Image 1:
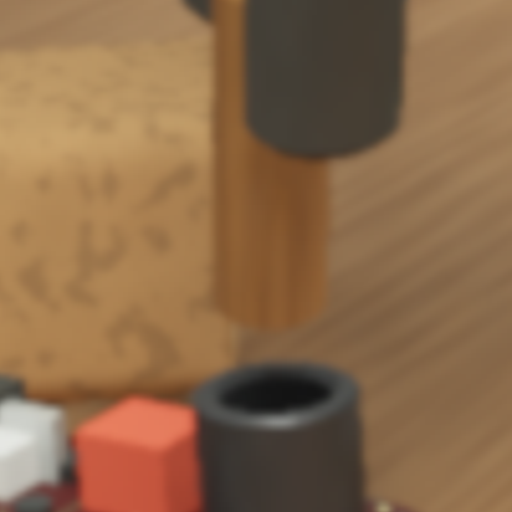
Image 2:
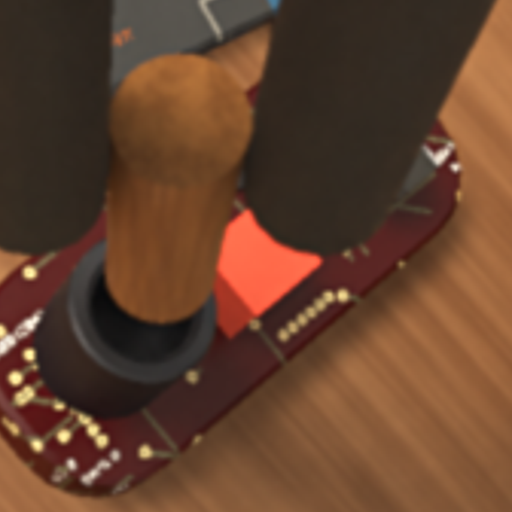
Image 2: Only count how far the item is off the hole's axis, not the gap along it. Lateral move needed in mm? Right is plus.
1.4 mm
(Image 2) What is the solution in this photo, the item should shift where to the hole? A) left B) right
B
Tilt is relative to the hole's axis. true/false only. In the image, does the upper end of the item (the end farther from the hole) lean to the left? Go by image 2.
true
